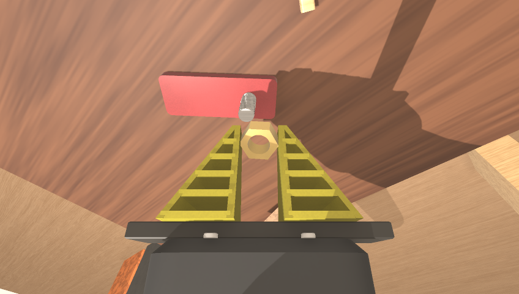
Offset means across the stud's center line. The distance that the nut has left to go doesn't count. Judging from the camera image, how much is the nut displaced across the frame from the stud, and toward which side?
9 mm toward the right
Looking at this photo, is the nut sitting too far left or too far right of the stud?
It's sitting too far right.
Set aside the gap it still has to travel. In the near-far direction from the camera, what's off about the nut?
It's too near the camera.
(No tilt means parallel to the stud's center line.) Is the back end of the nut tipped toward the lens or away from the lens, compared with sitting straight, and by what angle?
Toward the lens, 6°
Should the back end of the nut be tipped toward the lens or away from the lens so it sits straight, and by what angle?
Away from the lens, 6°
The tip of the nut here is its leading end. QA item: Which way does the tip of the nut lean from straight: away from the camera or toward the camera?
The tip leans 6° away from the camera.
